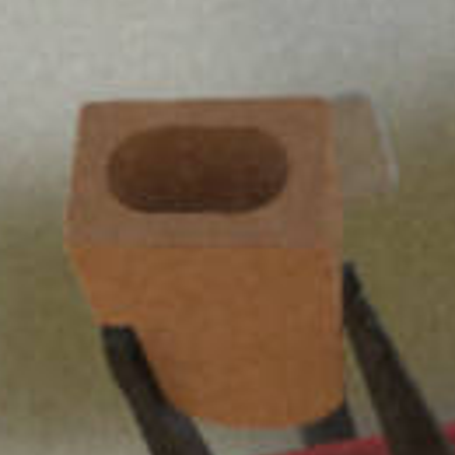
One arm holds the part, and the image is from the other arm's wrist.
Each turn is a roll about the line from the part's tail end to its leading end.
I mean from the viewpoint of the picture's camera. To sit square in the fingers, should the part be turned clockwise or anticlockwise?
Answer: Anticlockwise
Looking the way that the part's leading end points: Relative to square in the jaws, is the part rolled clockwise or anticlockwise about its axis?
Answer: Anticlockwise
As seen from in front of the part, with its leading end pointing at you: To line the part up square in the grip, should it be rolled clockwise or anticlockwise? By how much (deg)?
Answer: 12.5 degrees anticlockwise
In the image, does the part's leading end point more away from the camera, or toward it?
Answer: Toward
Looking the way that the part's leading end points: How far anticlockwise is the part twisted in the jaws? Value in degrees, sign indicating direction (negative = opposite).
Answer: 12.5
